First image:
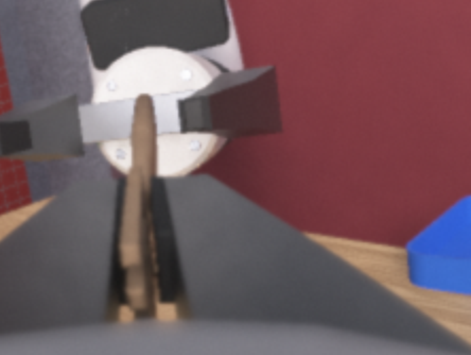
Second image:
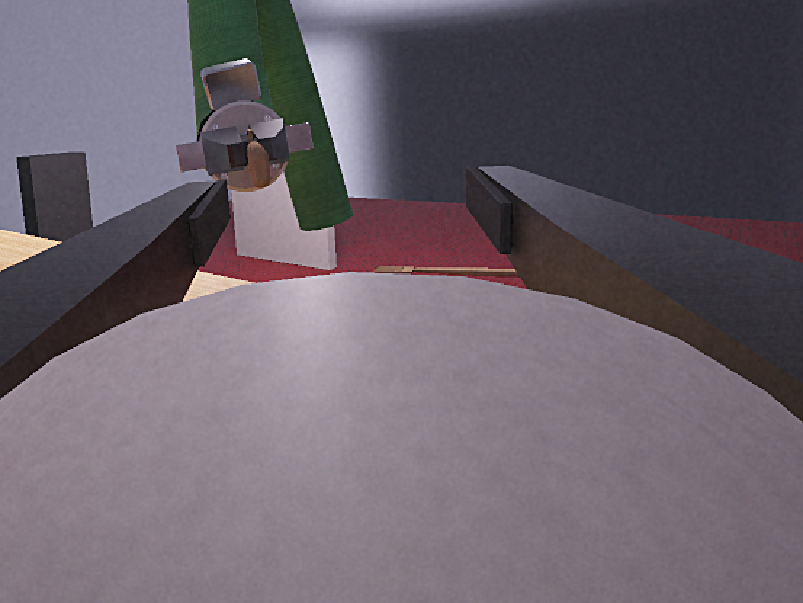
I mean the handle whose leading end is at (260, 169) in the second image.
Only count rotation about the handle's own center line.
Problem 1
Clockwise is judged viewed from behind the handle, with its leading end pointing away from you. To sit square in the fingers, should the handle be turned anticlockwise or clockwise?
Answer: Clockwise
